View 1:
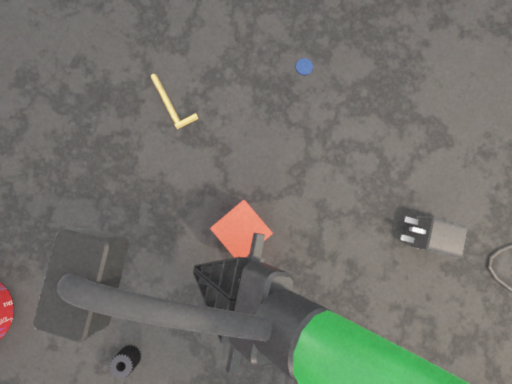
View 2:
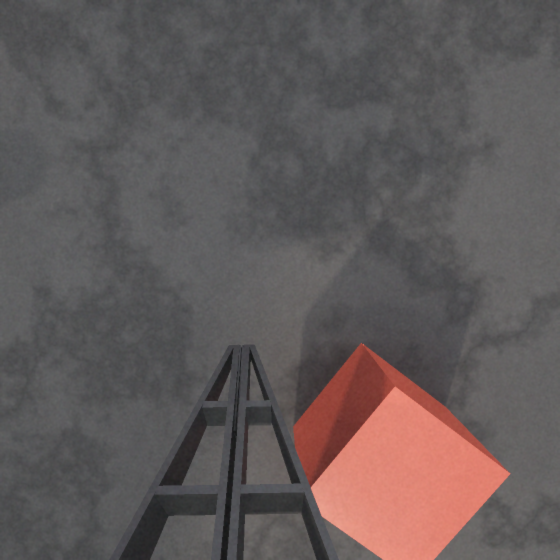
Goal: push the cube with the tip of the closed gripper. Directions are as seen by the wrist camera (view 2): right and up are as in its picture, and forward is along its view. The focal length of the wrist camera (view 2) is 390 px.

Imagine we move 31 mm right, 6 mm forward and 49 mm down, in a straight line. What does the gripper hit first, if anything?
The cube

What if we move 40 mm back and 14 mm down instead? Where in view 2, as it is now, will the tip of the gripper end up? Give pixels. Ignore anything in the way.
[225, 443]

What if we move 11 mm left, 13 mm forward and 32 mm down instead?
[216, 432]

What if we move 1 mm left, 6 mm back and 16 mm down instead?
[237, 404]

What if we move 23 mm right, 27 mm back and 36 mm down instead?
[320, 504]

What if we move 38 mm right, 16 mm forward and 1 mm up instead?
[348, 340]

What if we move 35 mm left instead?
[137, 350]

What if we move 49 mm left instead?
[96, 350]
